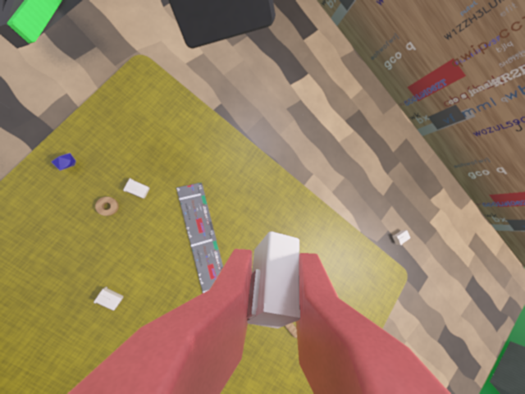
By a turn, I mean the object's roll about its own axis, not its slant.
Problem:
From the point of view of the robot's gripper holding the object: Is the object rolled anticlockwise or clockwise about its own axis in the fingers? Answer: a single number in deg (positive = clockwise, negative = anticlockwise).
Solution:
22
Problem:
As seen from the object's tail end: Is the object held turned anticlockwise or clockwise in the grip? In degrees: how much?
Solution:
Clockwise, 22 deg
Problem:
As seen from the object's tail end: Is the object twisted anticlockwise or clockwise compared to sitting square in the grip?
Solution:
Clockwise
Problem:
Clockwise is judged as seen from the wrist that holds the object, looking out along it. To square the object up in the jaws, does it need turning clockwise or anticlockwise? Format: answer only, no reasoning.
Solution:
Anticlockwise
